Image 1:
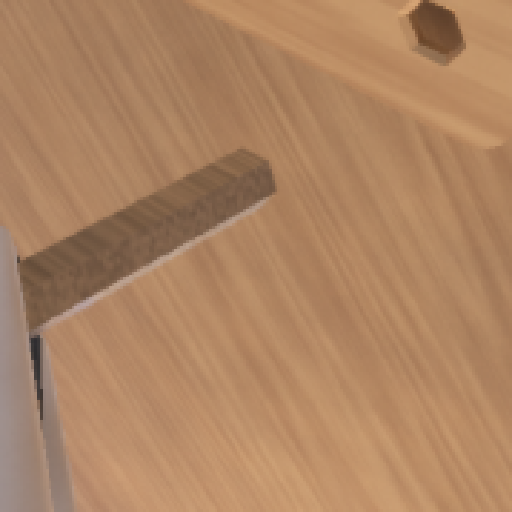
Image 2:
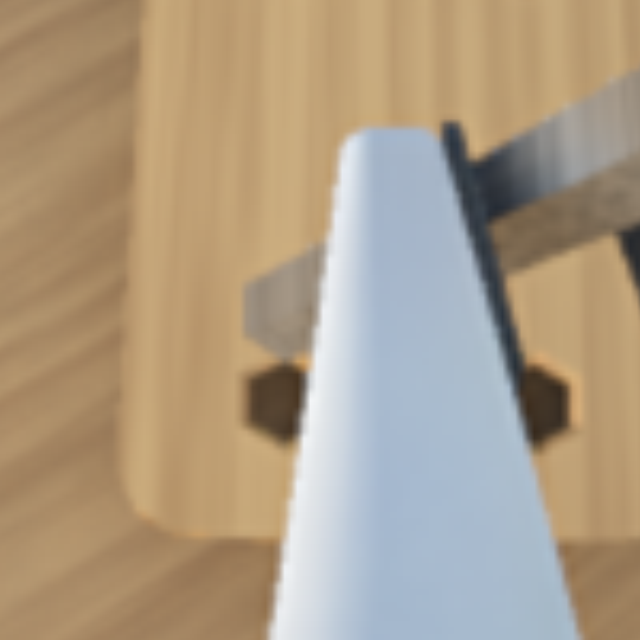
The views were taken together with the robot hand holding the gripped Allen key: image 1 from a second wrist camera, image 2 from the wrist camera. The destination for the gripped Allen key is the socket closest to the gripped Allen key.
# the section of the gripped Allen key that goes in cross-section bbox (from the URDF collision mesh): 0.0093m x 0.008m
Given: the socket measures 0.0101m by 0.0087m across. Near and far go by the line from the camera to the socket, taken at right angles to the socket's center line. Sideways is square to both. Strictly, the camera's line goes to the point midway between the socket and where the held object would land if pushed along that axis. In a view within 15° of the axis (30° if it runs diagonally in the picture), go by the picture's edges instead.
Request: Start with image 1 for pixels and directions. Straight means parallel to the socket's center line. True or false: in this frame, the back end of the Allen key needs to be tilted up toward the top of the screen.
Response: False
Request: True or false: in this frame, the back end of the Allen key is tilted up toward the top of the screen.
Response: True
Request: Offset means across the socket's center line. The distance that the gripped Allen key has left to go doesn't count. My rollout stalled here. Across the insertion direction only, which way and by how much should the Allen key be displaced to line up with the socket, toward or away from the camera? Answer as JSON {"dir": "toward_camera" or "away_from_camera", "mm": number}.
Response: {"dir": "toward_camera", "mm": 3.4}
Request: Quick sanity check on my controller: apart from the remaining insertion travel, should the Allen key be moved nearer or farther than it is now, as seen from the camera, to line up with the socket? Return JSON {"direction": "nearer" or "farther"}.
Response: {"direction": "nearer"}
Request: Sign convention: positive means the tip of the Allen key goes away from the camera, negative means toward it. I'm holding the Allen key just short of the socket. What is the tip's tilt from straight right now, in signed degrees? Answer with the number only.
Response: 15.9
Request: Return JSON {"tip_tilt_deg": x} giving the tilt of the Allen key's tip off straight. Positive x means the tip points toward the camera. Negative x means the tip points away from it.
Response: {"tip_tilt_deg": -15.9}
